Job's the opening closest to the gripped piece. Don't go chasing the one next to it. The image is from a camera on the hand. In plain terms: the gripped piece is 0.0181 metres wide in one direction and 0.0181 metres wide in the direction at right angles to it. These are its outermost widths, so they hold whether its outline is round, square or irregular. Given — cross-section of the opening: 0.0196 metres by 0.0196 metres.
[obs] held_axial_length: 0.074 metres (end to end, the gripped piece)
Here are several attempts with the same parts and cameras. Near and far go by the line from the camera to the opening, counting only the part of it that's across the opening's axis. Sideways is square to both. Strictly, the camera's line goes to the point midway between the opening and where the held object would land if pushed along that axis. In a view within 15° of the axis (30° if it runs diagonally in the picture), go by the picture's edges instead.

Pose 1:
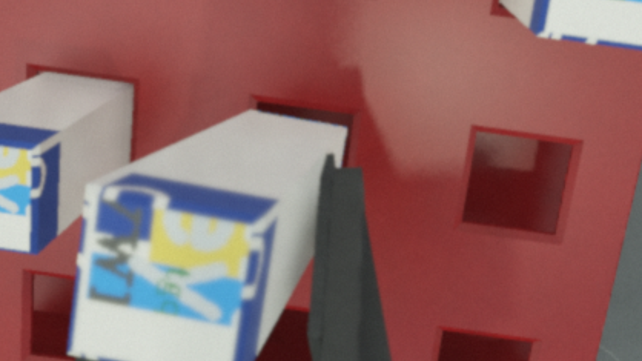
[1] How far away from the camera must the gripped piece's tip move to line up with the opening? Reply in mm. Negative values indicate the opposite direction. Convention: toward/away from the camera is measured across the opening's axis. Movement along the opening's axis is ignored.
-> 1.9
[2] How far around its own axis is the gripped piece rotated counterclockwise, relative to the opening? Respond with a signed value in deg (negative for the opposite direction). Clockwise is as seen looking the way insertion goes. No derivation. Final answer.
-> -2
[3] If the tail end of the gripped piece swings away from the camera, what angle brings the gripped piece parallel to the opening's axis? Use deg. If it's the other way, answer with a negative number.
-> 5

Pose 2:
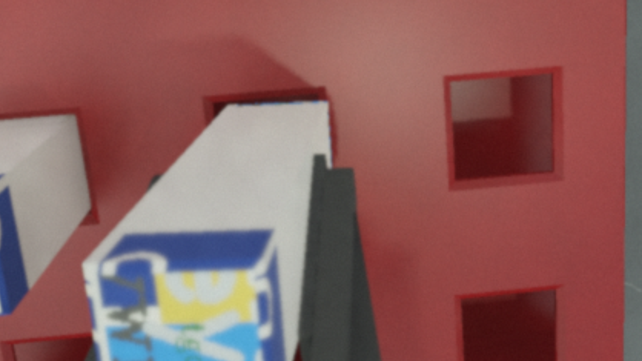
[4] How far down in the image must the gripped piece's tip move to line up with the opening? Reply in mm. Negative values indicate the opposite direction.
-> 0.4
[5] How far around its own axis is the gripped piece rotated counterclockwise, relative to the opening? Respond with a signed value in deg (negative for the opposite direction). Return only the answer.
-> -1
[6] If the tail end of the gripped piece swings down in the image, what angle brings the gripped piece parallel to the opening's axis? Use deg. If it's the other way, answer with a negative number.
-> -1

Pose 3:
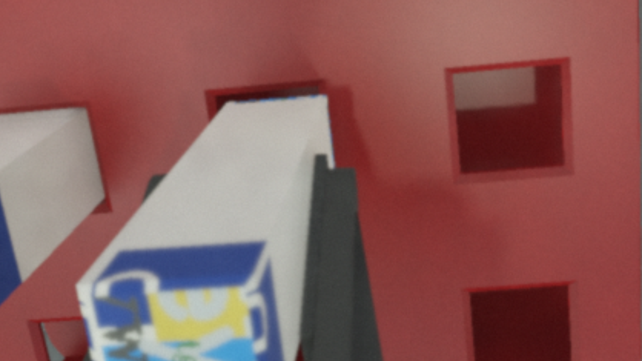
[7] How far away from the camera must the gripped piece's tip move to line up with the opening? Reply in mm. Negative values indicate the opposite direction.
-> 1.4
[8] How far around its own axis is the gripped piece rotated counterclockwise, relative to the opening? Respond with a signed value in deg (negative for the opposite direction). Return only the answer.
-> -1
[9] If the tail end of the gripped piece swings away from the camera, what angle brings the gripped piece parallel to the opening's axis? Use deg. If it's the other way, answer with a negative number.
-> 0

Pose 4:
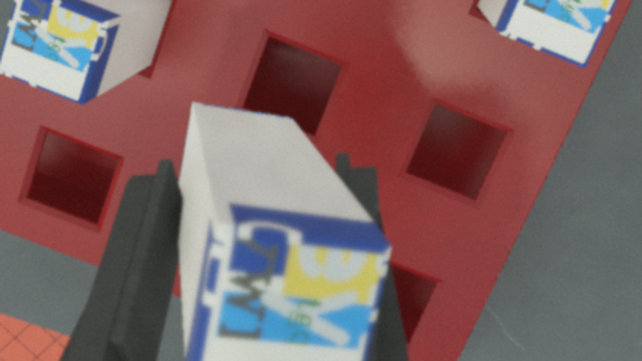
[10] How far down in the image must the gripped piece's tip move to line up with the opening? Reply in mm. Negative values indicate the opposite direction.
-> -1.7
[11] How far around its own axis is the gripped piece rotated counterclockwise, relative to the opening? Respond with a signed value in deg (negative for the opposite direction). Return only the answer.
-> 10
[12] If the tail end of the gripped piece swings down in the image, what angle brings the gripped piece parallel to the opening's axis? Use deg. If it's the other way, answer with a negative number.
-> 3

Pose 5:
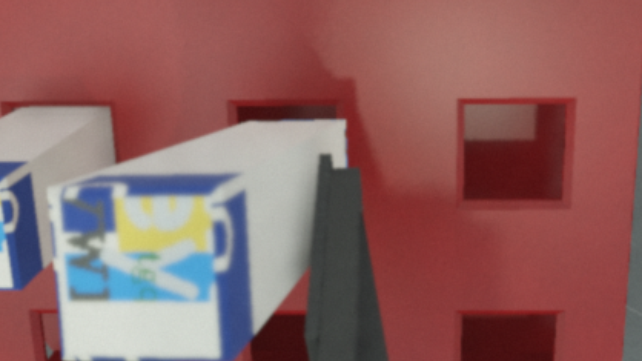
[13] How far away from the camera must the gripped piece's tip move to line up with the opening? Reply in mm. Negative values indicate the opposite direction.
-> 1.5
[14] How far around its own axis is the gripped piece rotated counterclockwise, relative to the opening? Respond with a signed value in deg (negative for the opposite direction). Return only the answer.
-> 2
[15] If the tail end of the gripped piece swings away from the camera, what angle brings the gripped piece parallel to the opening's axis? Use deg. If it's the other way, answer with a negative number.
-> 5

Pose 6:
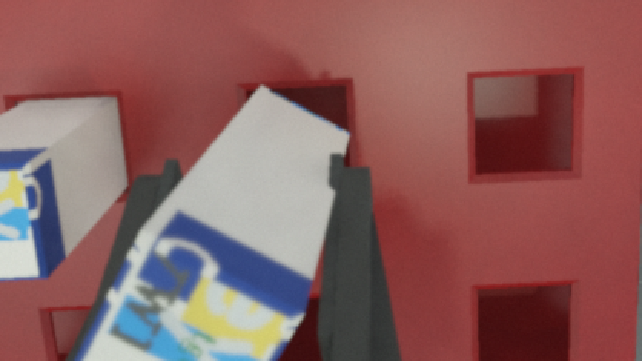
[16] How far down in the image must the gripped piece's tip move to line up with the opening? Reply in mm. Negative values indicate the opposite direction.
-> 0.0
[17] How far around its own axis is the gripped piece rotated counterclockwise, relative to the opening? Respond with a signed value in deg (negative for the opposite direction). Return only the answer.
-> -32
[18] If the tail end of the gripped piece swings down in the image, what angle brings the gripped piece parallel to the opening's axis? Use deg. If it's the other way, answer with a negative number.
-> 0
